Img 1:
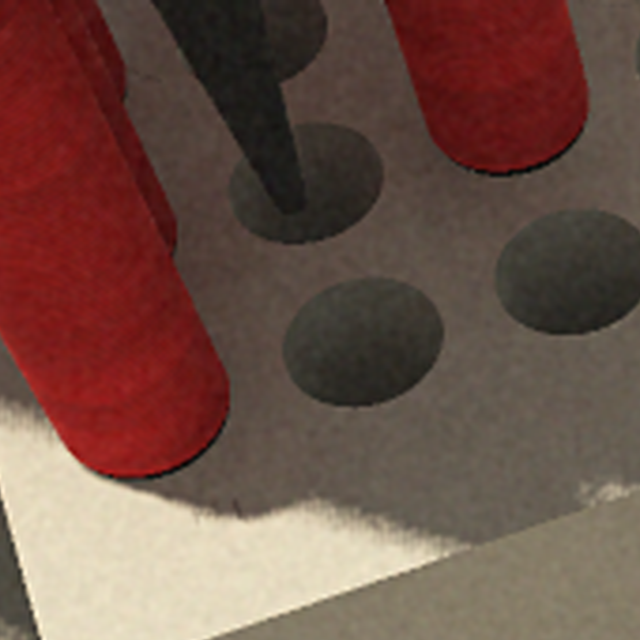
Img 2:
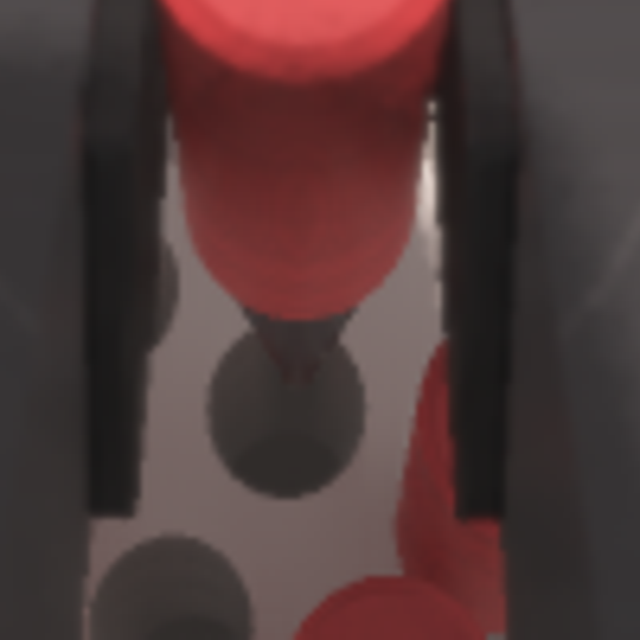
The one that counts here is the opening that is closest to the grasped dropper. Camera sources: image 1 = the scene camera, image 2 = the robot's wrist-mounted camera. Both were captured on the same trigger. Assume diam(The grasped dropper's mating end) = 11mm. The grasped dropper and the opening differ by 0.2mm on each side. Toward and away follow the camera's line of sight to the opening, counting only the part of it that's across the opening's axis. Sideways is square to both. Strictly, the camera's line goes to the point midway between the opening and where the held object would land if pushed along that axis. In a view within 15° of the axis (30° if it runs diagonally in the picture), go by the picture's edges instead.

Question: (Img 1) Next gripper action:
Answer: Shift the grasped dropper 0.1 cm right. Then push it straight in.
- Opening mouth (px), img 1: x=363, y=341
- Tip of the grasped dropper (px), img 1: x=291, y=201
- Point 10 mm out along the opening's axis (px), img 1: x=326, y=249
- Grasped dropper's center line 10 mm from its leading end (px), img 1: x=247, y=95
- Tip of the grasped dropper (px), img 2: x=297, y=369
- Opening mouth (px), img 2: x=286, y=407
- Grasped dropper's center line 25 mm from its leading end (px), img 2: x=299, y=277
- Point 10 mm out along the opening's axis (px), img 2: x=285, y=378
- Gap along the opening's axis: 1.5 cm
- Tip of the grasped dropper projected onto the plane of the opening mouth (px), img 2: x=297, y=414
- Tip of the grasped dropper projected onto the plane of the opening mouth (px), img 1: x=350, y=345
